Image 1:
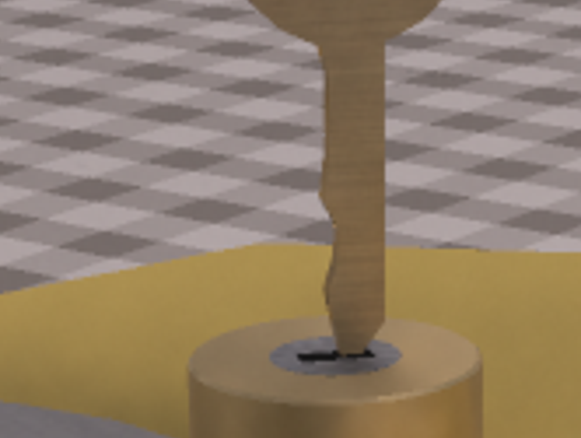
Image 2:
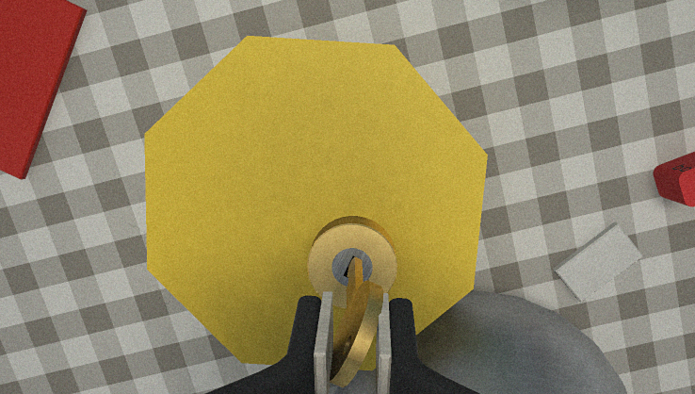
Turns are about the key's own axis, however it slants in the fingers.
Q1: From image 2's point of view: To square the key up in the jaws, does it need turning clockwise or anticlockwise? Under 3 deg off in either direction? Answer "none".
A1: anticlockwise
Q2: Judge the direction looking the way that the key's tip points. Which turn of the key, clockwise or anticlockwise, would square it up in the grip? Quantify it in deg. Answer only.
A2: anticlockwise, 24 deg
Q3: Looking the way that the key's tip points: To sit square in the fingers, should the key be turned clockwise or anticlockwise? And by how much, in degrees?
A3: anticlockwise, 24 deg
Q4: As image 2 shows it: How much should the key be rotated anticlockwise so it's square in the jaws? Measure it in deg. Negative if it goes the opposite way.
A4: 24
